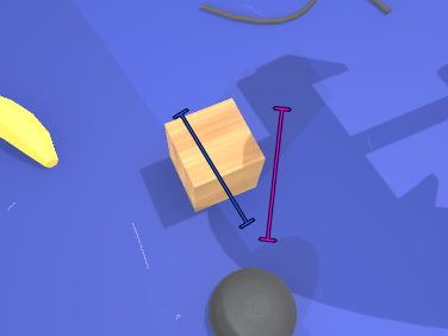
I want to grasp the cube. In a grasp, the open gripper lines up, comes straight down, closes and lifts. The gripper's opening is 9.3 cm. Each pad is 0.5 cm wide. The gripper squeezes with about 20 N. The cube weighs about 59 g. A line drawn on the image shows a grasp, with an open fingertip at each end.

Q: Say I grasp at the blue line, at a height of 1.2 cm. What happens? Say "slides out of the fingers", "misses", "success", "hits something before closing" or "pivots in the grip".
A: success
